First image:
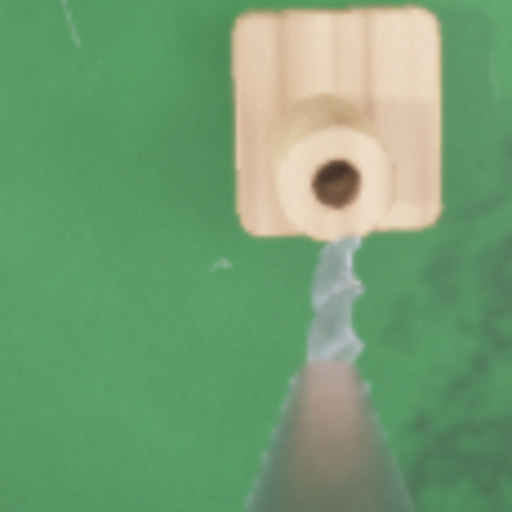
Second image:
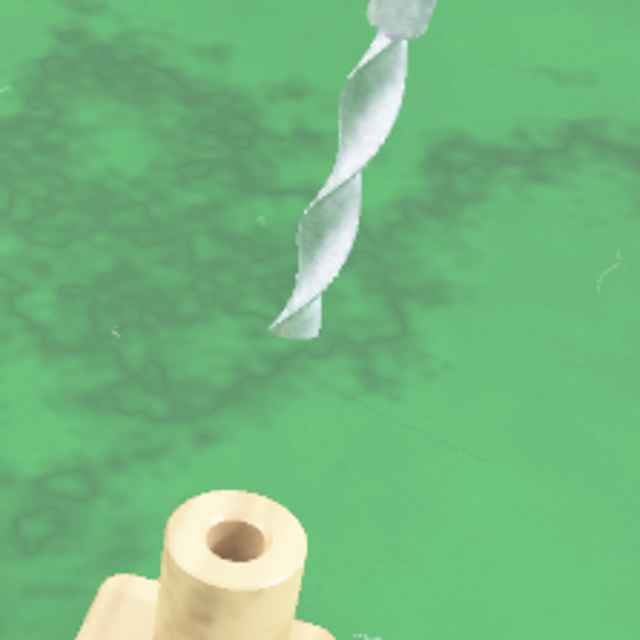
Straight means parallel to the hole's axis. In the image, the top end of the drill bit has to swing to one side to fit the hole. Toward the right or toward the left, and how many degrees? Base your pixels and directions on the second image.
Toward the left, 7.6°
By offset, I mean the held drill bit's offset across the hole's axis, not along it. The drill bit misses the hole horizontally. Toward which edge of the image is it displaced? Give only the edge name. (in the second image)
right
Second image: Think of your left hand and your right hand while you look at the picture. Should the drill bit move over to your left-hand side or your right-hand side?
It should move over to the left-hand side.
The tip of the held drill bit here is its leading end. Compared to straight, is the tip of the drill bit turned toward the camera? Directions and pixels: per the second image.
Yes
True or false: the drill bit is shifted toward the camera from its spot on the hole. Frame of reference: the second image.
True
